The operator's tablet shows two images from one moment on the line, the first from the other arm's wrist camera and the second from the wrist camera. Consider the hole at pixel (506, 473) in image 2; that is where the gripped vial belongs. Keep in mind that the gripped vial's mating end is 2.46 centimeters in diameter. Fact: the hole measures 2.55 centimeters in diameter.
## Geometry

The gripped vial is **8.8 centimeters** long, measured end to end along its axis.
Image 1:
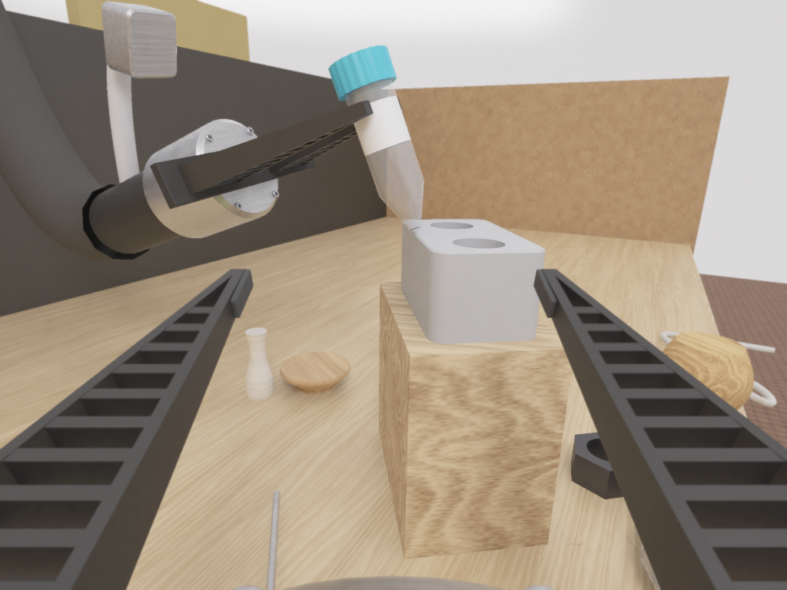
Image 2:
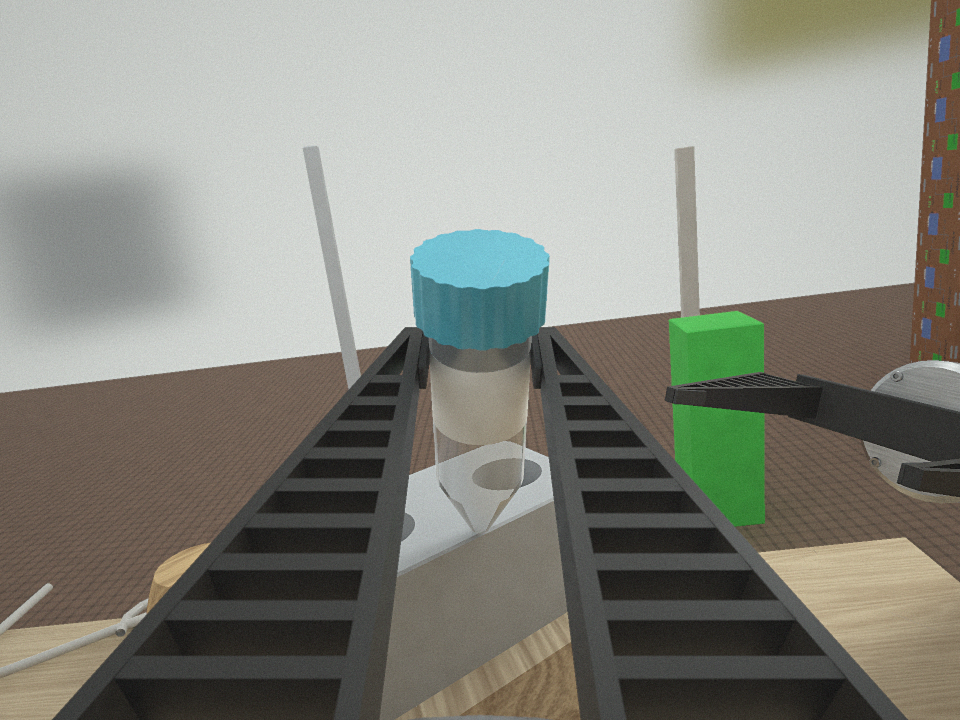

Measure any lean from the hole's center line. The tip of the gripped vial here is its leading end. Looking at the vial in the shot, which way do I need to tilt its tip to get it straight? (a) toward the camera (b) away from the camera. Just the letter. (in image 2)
a
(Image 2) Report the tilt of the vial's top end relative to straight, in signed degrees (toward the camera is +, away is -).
+20°
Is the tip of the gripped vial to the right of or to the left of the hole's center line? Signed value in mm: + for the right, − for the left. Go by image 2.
-11.0
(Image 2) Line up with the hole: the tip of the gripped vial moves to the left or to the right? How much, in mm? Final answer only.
Right, 11.0 mm
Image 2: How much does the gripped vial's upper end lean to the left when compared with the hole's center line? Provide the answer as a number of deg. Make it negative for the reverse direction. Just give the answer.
-6
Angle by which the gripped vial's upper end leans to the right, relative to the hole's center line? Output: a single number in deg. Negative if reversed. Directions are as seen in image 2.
6
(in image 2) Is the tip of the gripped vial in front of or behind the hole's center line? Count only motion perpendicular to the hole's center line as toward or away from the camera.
In front
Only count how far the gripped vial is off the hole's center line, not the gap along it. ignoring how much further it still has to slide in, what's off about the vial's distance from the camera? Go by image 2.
it's too close
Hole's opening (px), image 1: (478,243)
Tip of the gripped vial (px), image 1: (415,228)
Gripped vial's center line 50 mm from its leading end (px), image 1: (383,135)
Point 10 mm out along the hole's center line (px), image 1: (480,222)
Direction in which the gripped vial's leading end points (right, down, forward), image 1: [0.33, 0.91, 0.24]
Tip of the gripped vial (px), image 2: (479,525)
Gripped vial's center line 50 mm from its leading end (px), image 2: (479,393)
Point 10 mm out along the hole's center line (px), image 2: (503,447)
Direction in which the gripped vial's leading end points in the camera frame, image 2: [0.00, 0.83, 0.56]
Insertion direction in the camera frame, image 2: [0.13, 0.96, 0.26]
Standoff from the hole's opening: 2.4 mm
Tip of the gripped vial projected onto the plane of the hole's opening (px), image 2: (480,532)
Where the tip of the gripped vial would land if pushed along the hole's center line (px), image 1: (415,232)
